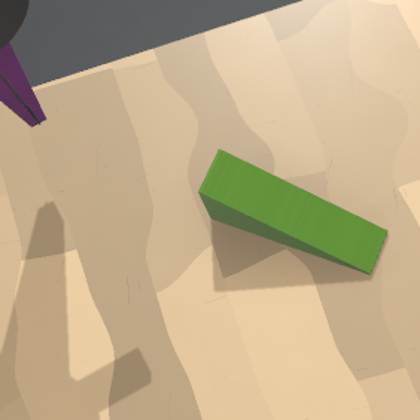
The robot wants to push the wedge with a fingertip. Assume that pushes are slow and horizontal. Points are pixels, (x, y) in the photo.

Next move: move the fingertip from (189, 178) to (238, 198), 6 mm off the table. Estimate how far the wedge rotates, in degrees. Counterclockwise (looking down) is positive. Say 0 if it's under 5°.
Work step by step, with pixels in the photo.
In the photo, it goes mostly right.
The center of mass is at (273, 208). Projected to the push's height, it's at (274, 214).
The push's line passes through the center of mass.
Pushing right, through the center of mass, slides it with almost no turn.
Answer: 0
